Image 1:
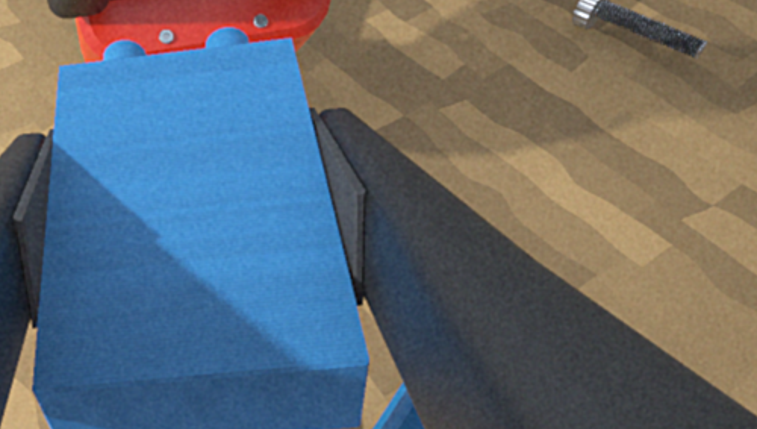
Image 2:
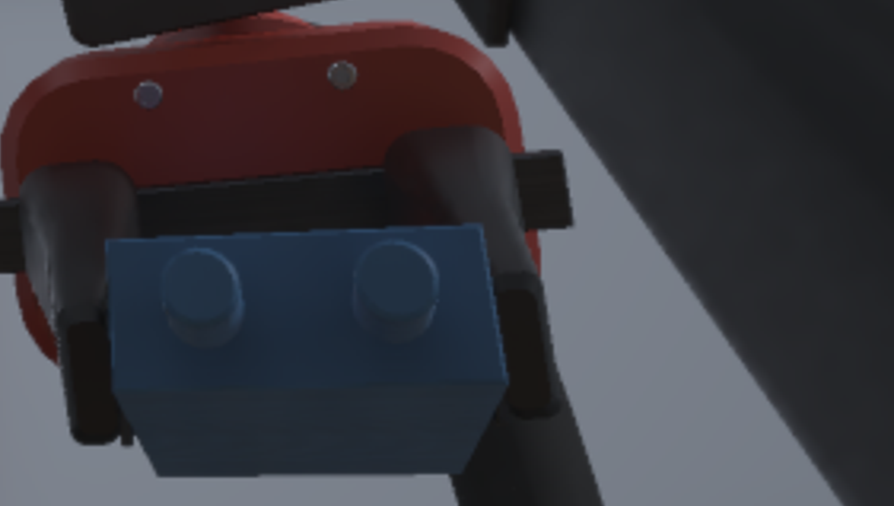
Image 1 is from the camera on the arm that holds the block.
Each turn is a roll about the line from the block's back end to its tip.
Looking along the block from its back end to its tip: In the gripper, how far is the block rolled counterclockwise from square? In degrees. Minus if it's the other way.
2
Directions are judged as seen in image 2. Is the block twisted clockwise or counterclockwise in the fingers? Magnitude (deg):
clockwise, 2 deg
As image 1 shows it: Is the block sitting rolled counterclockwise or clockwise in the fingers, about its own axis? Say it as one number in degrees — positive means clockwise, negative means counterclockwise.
-2
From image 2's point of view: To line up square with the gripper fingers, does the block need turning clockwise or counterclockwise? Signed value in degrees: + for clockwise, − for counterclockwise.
-2
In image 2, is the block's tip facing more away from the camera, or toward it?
toward
